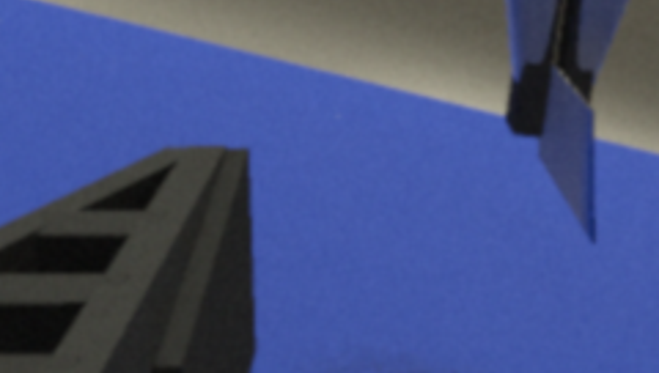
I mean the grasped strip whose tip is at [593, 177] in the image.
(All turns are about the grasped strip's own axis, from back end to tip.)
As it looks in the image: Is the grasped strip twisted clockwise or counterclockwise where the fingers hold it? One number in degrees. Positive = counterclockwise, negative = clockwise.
+9
